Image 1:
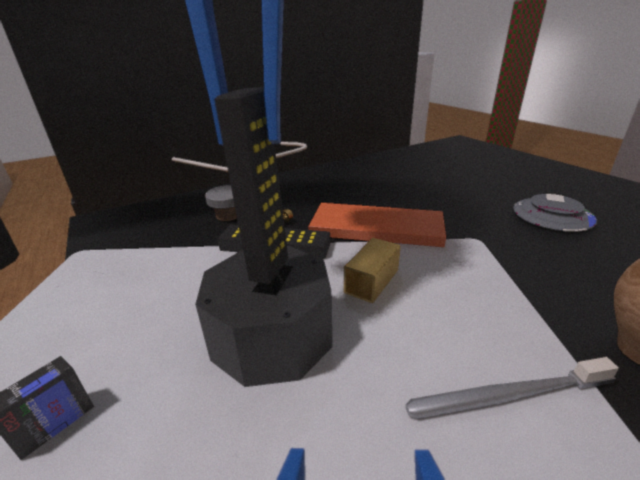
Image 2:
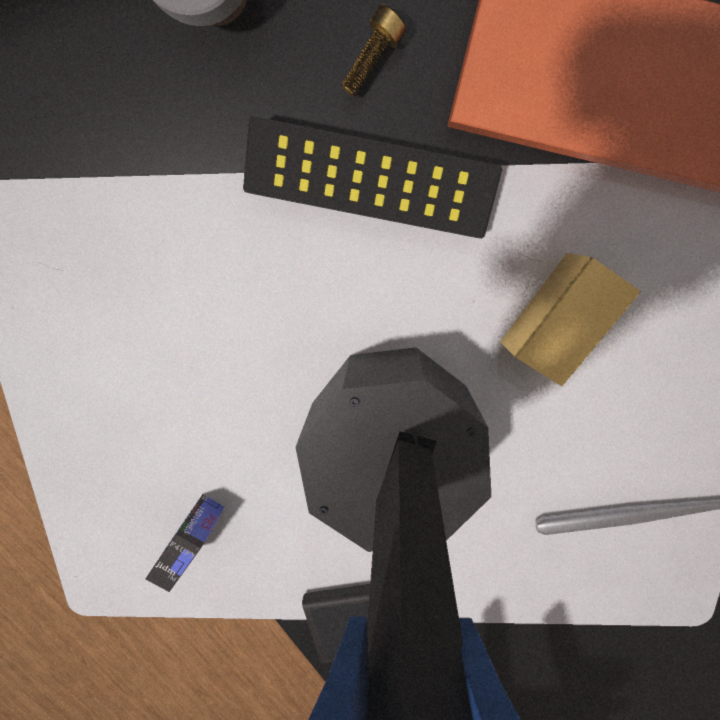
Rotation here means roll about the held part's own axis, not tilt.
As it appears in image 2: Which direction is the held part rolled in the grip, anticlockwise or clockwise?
clockwise
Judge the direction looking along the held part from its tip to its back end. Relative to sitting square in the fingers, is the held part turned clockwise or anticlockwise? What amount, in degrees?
21° anticlockwise
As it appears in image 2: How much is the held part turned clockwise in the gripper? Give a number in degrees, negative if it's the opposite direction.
21
